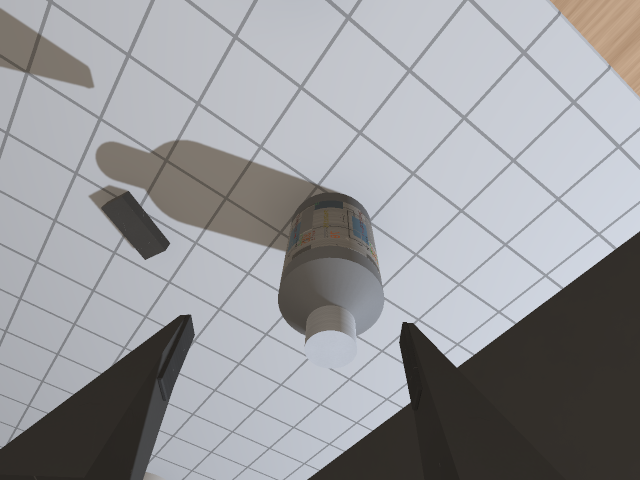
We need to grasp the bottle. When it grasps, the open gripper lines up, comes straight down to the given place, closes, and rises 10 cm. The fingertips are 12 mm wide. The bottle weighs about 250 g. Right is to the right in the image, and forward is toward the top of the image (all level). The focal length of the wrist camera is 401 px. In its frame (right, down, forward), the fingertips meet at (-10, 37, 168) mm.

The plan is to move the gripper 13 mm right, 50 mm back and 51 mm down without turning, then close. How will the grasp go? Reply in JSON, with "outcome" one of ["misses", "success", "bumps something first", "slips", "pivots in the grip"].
{"outcome": "success"}

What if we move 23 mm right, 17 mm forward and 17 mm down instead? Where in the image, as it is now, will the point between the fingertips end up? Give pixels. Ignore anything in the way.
(352, 273)

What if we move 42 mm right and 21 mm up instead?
(403, 369)
